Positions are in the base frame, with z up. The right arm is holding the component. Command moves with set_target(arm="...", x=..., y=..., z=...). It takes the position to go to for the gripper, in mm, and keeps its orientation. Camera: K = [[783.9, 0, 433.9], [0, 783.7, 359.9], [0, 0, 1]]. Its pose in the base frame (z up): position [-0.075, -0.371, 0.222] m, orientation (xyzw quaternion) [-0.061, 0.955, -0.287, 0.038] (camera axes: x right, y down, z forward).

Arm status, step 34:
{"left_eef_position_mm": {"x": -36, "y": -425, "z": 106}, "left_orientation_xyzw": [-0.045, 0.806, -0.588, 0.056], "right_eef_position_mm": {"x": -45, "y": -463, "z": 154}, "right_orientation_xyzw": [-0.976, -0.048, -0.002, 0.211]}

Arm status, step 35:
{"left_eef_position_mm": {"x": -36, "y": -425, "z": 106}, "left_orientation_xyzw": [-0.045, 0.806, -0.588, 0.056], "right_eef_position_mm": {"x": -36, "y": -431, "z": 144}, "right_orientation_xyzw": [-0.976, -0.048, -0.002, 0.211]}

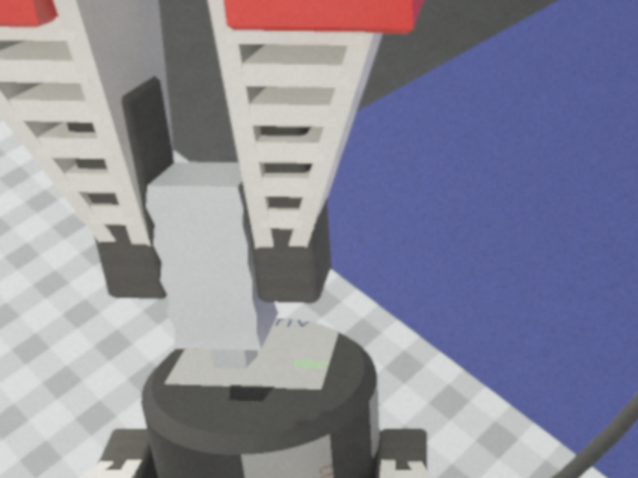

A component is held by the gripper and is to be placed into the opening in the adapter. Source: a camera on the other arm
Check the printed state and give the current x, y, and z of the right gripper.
{"x": -36, "y": -431, "z": 144}

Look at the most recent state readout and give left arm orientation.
[-0.045, 0.806, -0.588, 0.056]

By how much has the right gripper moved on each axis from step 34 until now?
{"x": 9, "y": 32, "z": -10}

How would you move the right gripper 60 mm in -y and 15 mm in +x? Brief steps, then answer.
Now at {"x": -36, "y": -431, "z": 144}
Move by {"x": 15, "y": -60, "z": 0}
x: -36 + 15 = -21
y: -431 - 60 = -491
z: 144 + 0 = 144
Final answer: set_target(arm="right", x=-21, y=-491, z=144)
